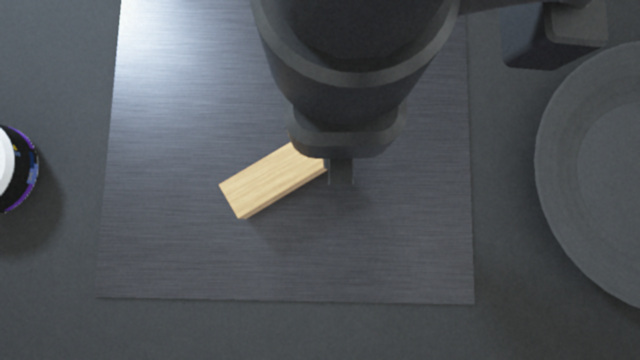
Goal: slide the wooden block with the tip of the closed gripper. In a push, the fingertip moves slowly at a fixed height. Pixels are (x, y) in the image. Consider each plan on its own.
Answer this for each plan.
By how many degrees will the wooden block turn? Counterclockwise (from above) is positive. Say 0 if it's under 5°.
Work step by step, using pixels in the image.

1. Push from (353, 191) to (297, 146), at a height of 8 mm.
Center of mass: (277, 175)
Looking along the push, its line passes 33 mm right of the center of mass.
Pushing on the right turns it counterclockwise.
Answer: 38

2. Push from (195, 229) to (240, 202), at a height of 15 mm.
Center of mass: (277, 175)
Looking along the push, its line passes 3 mm right of the center of mass.
That leaves almost no lever to turn it.
Answer: 0
